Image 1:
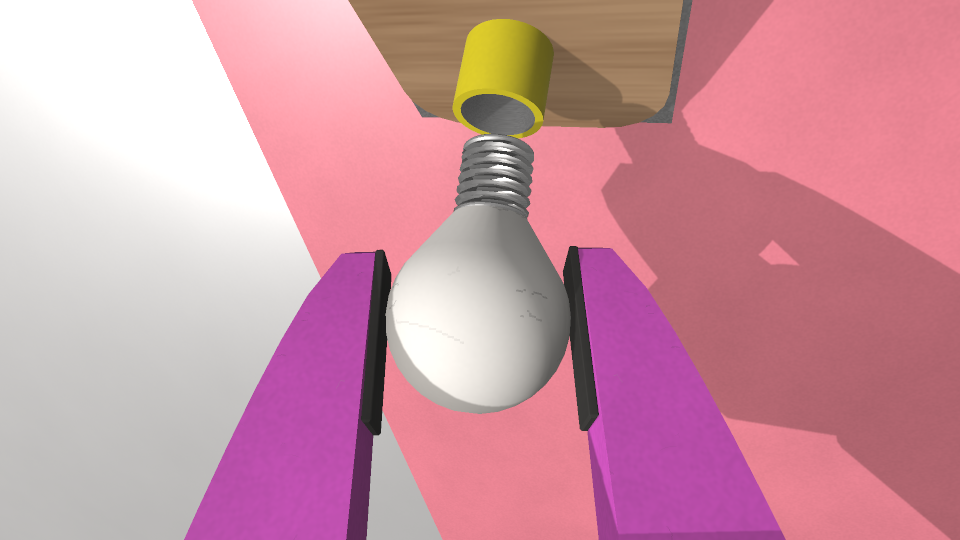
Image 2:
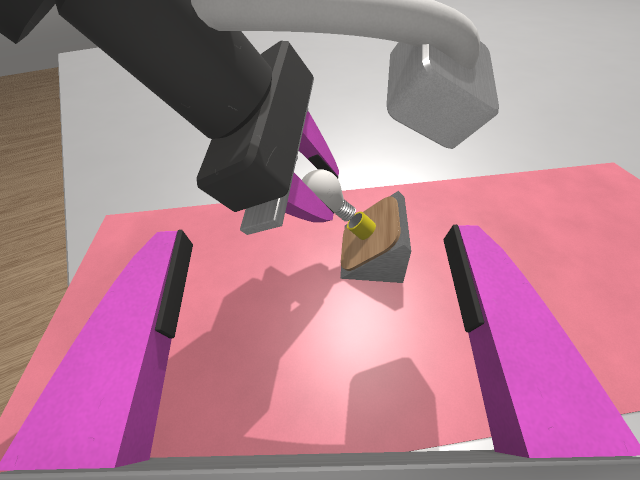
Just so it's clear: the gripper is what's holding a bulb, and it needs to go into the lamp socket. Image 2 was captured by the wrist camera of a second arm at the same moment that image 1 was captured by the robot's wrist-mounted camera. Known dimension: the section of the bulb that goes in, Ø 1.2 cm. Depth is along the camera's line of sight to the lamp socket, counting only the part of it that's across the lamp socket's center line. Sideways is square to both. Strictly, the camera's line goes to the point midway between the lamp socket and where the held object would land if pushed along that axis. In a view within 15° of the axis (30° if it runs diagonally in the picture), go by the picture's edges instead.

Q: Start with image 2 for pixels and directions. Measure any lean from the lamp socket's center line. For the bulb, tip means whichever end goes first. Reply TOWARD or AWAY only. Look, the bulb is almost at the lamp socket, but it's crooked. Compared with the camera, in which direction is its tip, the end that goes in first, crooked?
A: AWAY
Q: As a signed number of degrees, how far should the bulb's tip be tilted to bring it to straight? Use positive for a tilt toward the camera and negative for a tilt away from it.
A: +2°
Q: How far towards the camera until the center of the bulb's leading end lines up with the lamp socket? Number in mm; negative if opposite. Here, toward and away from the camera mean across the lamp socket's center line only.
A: -2.5
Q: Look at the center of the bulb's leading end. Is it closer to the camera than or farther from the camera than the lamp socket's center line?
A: closer
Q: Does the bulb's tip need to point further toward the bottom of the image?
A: Yes
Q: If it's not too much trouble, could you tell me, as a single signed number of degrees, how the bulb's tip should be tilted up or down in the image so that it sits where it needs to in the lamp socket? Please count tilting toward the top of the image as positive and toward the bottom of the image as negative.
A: -2°
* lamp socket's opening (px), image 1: (497, 115)
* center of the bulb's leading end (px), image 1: (498, 150)
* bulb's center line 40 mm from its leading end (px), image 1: (468, 402)
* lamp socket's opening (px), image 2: (355, 220)
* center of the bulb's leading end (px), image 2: (349, 214)
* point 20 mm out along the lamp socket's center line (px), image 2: (335, 203)
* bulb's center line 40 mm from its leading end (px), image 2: (305, 180)
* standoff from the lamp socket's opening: 7.4 mm
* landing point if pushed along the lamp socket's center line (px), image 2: (357, 220)
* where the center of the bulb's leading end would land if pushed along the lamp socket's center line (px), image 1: (506, 110)
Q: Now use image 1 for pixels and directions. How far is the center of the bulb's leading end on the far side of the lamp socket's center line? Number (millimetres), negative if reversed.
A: -2.2
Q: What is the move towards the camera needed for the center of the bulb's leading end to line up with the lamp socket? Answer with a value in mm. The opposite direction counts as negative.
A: -2.2
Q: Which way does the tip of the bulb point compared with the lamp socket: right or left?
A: Left
